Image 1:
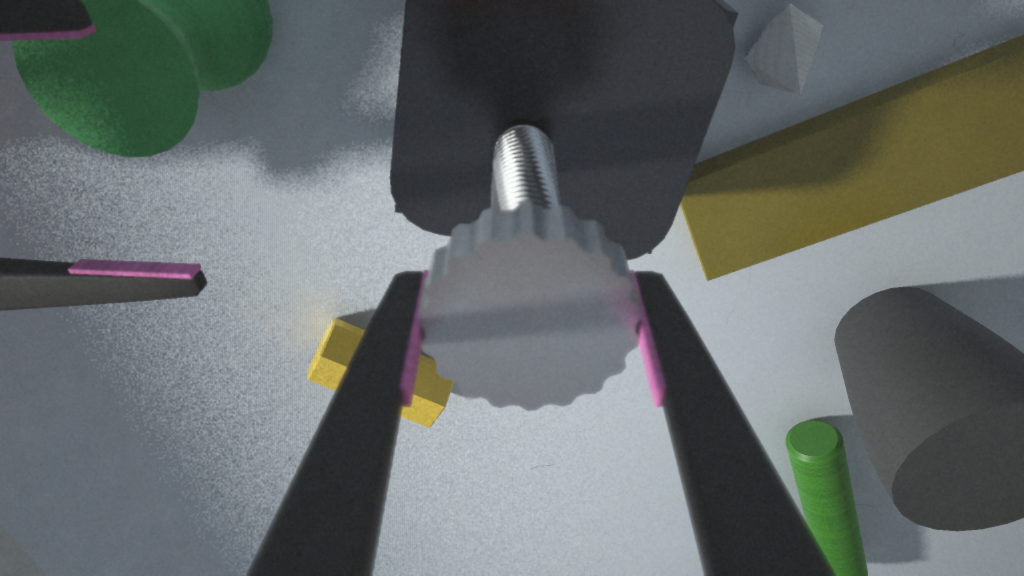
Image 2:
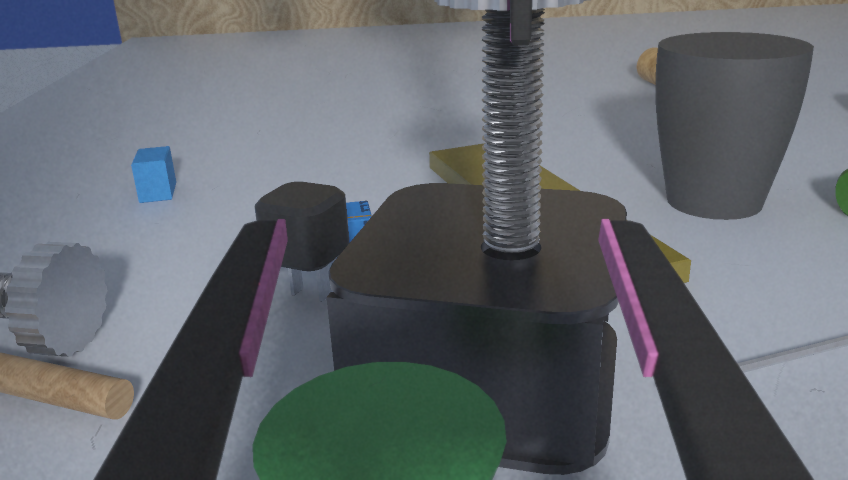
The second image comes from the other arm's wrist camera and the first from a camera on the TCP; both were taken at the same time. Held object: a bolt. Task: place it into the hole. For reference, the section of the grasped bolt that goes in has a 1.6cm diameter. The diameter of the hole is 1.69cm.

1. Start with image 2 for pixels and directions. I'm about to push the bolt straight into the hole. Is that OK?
Yes. It's lined up and straight, so slide it straight in.
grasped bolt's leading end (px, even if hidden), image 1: [523, 151]
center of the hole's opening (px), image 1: [522, 149]
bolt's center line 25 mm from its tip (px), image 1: [525, 195]
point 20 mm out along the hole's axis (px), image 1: [523, 182]
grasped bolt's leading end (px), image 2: [511, 241]
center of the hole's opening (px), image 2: [510, 246]
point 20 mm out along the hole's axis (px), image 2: [511, 179]
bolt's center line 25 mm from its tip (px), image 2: [511, 156]
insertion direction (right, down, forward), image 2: [0.04, 0.91, 0.42]
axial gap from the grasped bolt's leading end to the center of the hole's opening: 1.5 mm
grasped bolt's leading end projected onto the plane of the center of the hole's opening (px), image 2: [511, 246]
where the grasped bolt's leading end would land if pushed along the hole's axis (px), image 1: [523, 149]
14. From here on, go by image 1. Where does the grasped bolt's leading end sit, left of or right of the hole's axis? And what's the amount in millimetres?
0.4 mm right
